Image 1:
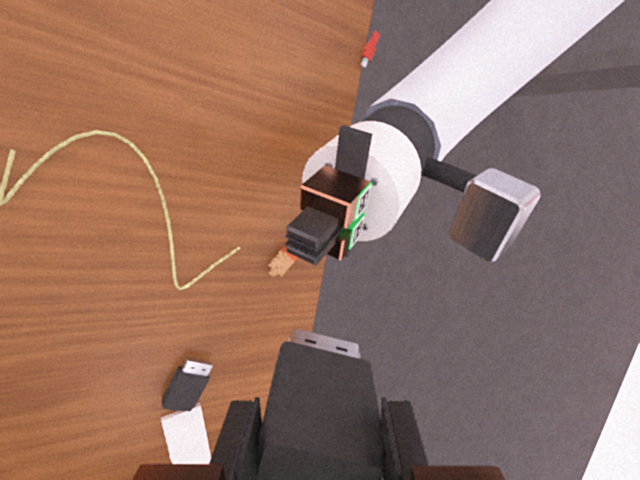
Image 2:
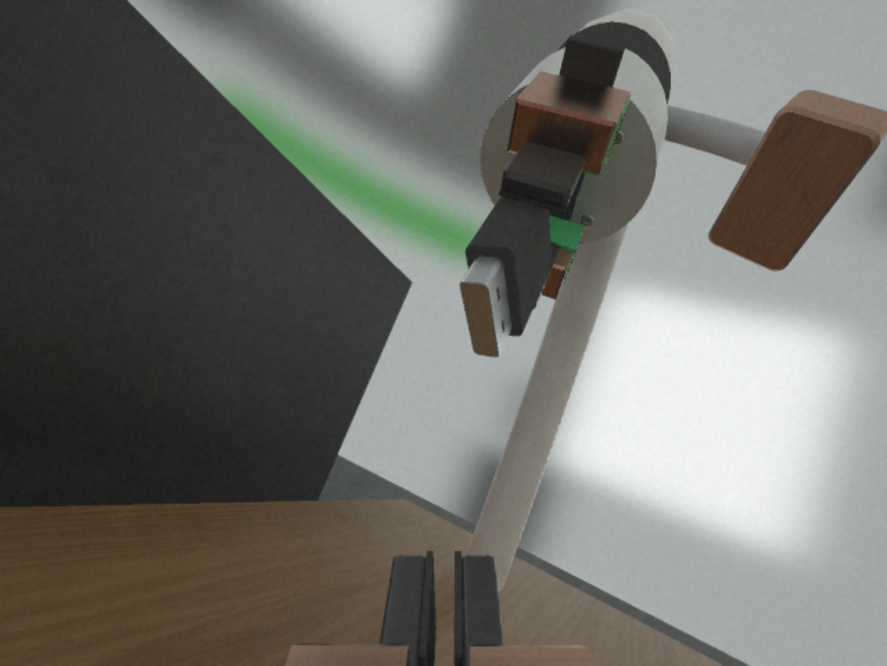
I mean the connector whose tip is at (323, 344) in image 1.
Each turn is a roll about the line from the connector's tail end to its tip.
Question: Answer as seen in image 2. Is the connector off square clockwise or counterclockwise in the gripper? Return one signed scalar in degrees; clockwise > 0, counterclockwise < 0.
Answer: -16.7

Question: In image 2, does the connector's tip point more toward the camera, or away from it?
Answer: toward
